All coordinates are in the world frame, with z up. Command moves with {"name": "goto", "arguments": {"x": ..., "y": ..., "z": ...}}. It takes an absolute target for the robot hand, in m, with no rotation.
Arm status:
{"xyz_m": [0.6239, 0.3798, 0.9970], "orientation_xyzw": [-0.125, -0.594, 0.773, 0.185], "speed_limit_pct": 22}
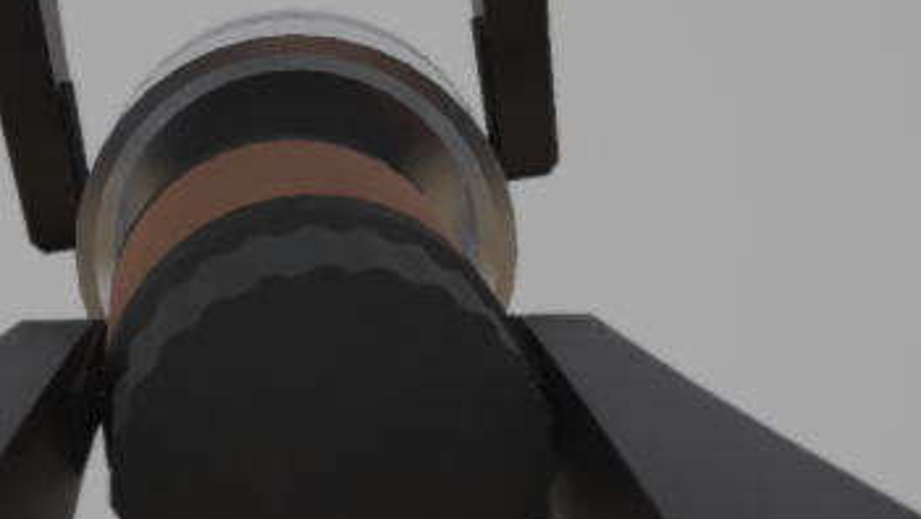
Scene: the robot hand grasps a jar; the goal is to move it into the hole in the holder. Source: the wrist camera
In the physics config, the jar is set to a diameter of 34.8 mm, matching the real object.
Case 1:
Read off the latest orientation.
[-0.125, -0.594, 0.773, 0.185]
